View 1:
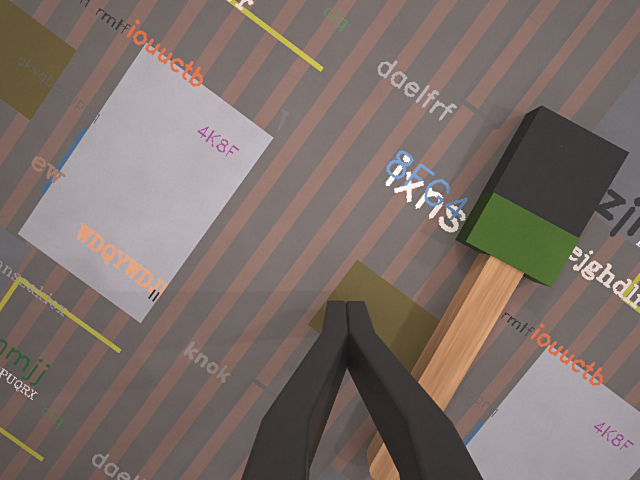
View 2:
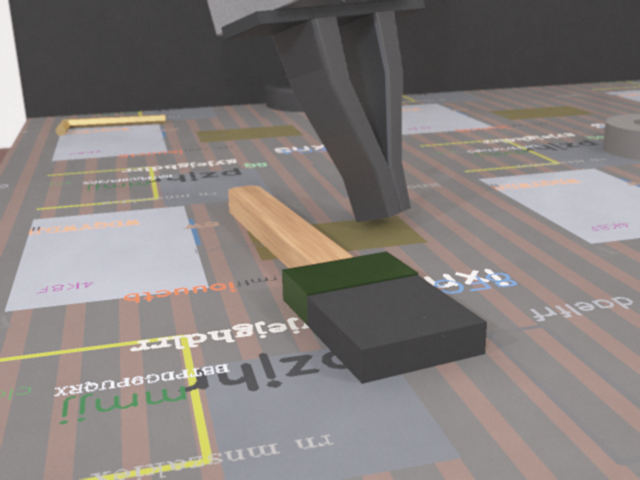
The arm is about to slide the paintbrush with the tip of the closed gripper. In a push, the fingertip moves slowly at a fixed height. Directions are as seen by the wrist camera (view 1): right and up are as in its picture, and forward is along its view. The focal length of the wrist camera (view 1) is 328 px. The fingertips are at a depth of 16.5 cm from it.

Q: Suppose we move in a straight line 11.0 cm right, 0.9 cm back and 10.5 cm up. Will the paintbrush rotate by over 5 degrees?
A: Yes.
